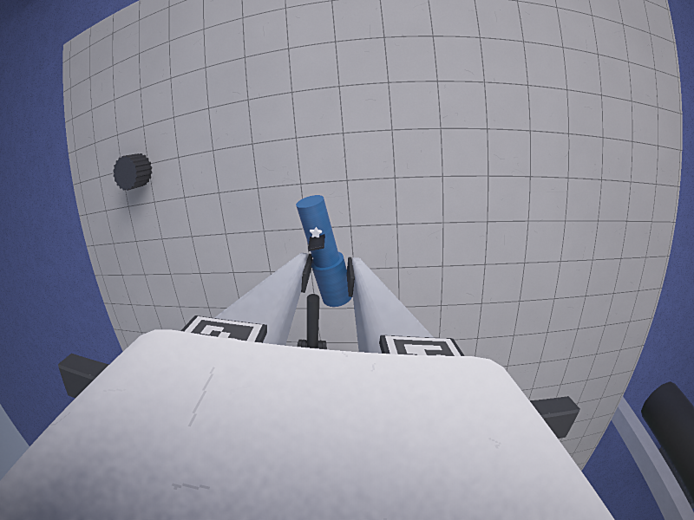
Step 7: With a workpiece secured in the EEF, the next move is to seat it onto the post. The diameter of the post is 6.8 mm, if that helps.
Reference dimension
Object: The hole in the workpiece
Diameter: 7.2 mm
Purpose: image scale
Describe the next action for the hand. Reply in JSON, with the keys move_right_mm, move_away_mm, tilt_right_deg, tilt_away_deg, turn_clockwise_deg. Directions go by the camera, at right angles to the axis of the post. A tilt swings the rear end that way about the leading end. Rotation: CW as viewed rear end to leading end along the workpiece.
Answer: {"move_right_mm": -12.6, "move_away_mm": 1.5, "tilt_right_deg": 17, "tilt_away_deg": 0, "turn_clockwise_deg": 0}
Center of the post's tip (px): (313, 297)
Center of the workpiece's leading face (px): (337, 296)
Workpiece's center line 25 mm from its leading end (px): (325, 256)
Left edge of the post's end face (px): (306, 297)
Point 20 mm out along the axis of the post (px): (314, 266)
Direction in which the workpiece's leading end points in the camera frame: [0.21, 0.82, 0.54]
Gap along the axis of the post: 2.9 mm
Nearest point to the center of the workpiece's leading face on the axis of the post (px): (313, 293)
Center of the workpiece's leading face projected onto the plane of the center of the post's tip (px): (337, 301)
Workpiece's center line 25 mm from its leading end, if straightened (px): (341, 255)
